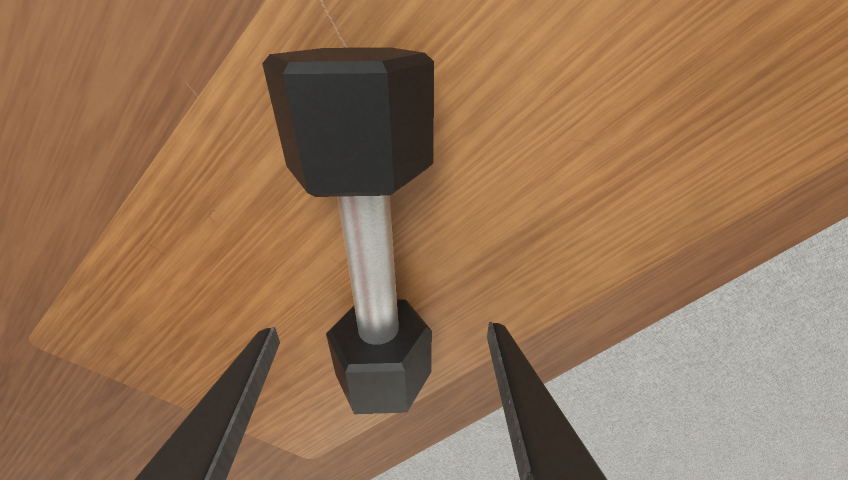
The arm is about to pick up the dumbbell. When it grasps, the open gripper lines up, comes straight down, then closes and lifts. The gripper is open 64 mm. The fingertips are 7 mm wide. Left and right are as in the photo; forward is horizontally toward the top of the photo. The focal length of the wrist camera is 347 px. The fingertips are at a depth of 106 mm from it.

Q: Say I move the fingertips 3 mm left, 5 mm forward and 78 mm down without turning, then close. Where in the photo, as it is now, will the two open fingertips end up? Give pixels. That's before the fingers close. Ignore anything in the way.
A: (321, 202) and (453, 200)

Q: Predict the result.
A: It swings in the fingers, since they grip too far from its center of mass.

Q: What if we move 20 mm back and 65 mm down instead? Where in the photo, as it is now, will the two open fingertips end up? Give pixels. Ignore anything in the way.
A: (329, 259) and (459, 256)

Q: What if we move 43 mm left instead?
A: (132, 337) and (347, 331)
